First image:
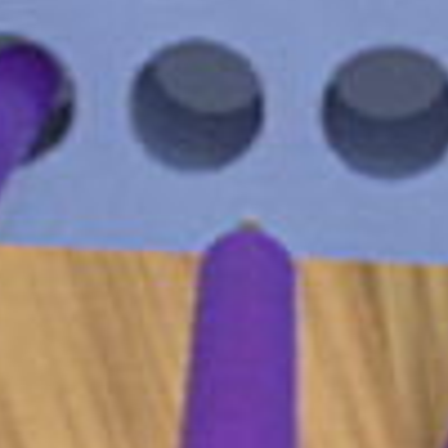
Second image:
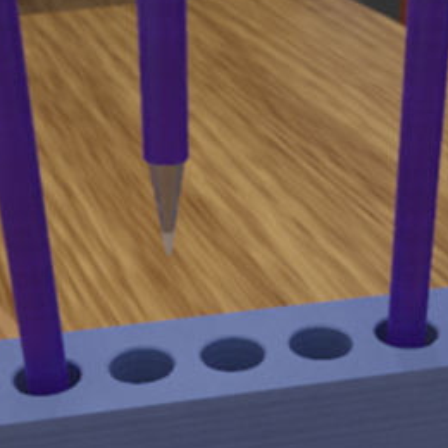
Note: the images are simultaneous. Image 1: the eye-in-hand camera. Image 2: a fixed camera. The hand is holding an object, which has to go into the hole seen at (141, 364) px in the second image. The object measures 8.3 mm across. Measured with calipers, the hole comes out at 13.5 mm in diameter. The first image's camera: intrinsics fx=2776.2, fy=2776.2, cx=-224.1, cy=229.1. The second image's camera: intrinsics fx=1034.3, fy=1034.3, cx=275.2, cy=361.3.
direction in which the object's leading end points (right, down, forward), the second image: [-0.03, 0.84, 0.55]

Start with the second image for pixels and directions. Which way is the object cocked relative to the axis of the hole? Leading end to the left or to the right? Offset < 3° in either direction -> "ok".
ok

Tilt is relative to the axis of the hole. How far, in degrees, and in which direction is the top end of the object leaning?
2° to the right
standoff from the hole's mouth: 27 mm
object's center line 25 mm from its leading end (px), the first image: [245, 296]

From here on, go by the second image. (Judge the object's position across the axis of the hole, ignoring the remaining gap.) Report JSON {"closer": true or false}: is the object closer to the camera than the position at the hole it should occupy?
{"closer": true}

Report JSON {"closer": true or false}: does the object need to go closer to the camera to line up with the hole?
{"closer": false}

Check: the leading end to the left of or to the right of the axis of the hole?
right

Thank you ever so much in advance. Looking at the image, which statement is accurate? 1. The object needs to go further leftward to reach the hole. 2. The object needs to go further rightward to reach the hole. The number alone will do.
1
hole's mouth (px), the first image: [195, 108]
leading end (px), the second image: [168, 253]
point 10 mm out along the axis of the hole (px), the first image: [189, 129]
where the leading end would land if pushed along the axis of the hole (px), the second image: [176, 371]
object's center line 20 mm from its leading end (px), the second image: [165, 152]
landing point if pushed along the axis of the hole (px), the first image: [261, 154]
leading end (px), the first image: [249, 218]
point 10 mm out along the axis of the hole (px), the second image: [137, 321]

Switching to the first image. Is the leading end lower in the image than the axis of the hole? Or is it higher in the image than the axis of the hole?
lower
